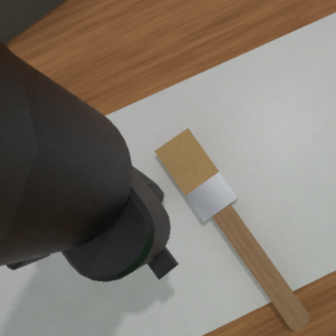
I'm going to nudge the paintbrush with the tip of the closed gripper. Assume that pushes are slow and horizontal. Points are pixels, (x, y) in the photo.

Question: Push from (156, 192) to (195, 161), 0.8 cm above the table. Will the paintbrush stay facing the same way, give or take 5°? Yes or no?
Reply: No
